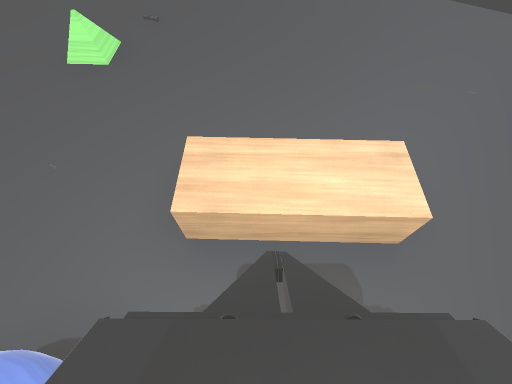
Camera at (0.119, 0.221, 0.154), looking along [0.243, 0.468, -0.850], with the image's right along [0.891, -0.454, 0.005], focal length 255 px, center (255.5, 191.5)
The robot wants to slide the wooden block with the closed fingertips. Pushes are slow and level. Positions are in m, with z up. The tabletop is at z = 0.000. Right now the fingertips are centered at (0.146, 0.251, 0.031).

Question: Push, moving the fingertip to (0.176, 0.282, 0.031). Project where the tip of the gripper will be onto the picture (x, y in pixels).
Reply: (295, 186)

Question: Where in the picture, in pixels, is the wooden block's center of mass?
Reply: (293, 190)

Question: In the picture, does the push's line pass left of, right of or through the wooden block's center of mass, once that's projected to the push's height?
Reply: Through it

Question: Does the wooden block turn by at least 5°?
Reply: No
